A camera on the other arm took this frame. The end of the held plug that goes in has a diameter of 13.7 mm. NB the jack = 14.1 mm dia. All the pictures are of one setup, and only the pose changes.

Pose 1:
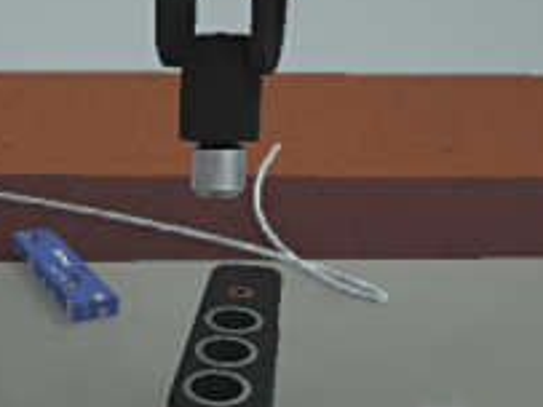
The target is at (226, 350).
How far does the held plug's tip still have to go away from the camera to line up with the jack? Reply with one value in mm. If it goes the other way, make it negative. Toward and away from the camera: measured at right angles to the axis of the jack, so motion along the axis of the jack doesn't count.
3.2
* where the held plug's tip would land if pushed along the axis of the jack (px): (210, 355)

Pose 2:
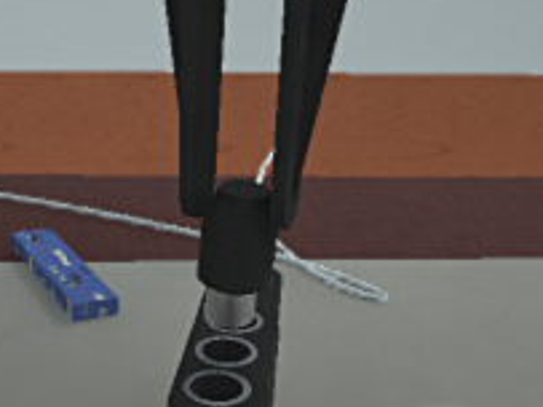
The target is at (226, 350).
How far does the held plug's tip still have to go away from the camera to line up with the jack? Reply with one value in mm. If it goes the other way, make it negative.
-0.1
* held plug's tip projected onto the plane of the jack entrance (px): (226, 350)

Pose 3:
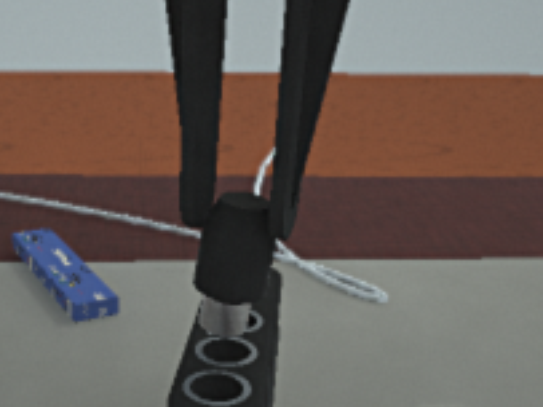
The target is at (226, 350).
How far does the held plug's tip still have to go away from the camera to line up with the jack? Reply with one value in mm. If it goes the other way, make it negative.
-1.4
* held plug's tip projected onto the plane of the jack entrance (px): (220, 348)

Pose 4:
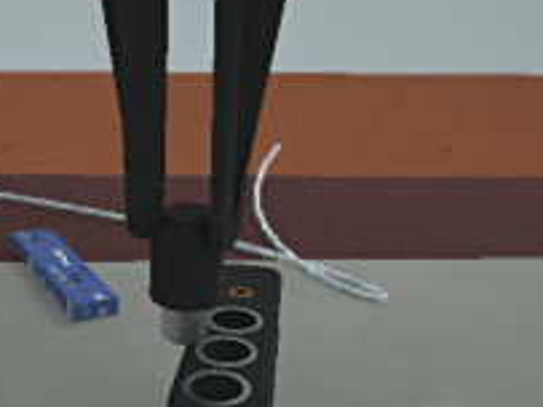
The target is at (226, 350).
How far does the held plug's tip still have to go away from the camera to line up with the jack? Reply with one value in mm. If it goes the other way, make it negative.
-6.7
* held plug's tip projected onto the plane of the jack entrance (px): (182, 338)

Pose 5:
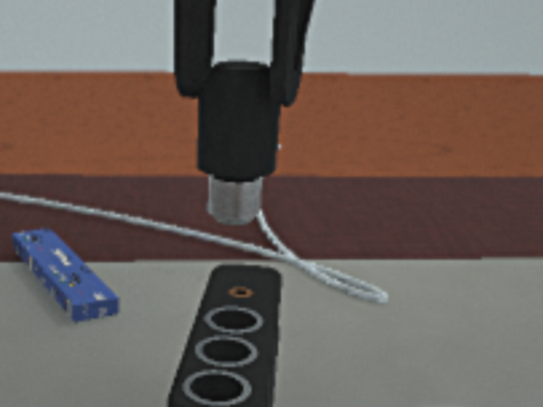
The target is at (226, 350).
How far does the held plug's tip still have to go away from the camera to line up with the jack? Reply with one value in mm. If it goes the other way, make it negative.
0.0
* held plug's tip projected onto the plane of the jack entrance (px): (226, 350)

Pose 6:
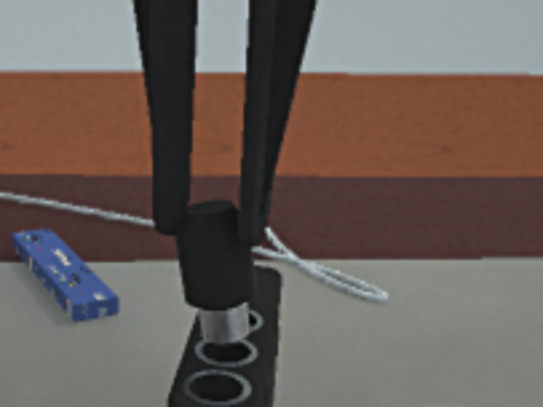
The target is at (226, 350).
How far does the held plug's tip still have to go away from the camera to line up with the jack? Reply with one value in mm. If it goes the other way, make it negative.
-1.8
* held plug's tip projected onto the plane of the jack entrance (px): (226, 348)
